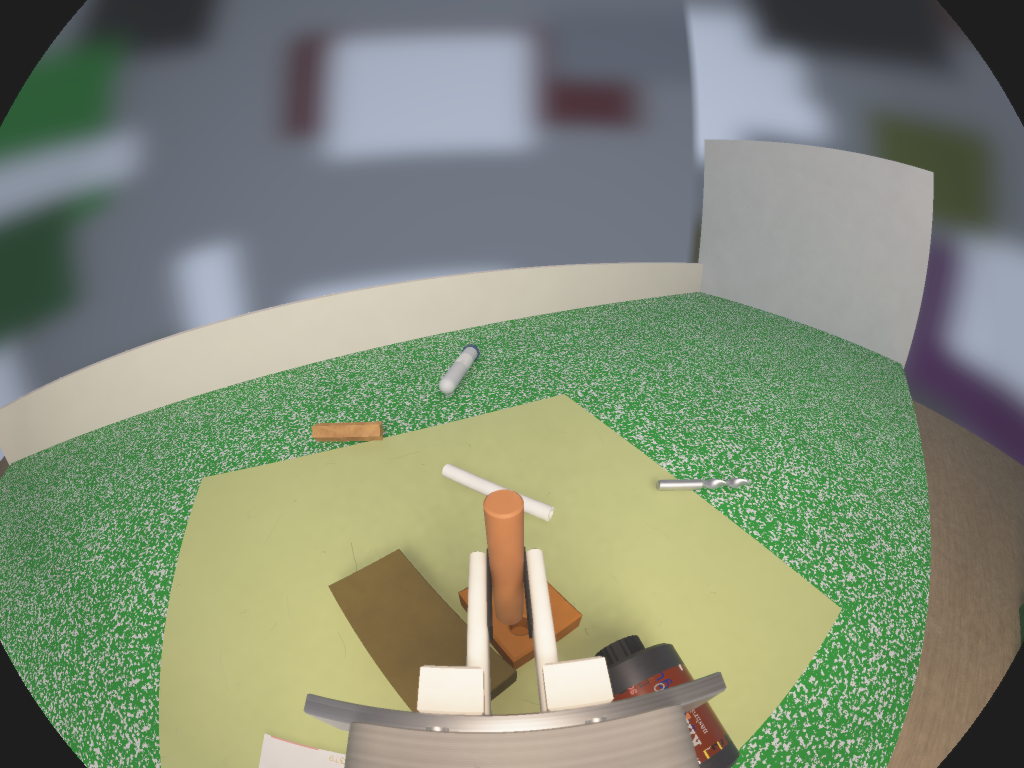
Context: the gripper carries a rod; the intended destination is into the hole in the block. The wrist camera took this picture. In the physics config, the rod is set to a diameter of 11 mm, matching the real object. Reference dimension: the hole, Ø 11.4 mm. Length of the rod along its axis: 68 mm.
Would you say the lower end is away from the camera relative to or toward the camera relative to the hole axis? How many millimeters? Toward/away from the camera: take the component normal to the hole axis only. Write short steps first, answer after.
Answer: Lower end at (509, 614), hole at (520, 624)
Gap along the axis ≈ 43.7 mm
Pushed straight in, it lands at (509, 650)
Its miss has a component of 26.1 px toward the camera
Scale that way ≈ 1.67 px/mm
Offset = 26.1 / 1.67 = 15.6 mm
Final answer: 15.6 mm toward
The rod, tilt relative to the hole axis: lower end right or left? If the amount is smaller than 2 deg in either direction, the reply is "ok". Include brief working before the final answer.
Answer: Lower end at (509, 614)
50 mm back along its center line: (505, 541)
If it were straight, that would be at (508, 540)
The difference has a component of 3.3 px left
At about 3.33 px/mm, that's 3.3 / 3.33 = 1.0 mm
Its rear end leans asin(1.0 / 50) = 1° that way, so its lower end points right
Final answer: ok
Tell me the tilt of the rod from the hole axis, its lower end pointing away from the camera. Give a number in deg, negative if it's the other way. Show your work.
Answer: Lower end at (509, 614)
50 mm back along its center line: (505, 541)
If it were straight, that would be at (508, 540)
The difference has a component of 1.5 px toward the camera
At about 2.52 px/mm, that's 1.5 / 2.52 = 0.6 mm
Its rear end leans asin(0.6 / 50) = 1° that way, so its lower end points away from the camera
Final answer: 1
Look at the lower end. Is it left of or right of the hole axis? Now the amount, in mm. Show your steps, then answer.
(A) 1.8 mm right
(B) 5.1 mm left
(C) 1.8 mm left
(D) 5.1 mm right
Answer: Lower end at (509, 614), hole at (520, 624)
Gap along the axis ≈ 43.7 mm
Pushed straight in, it lands at (509, 650)
Its miss has a component of 10.1 px left
Scale that way ≈ 1.98 px/mm
Offset = 10.1 / 1.98 = 5.1 mm
Final answer: B
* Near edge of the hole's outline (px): (520, 634)
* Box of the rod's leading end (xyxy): [497, 604, 521, 624]
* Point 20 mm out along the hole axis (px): (521, 608)
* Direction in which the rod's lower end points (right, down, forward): [0.02, 0.89, 0.45]
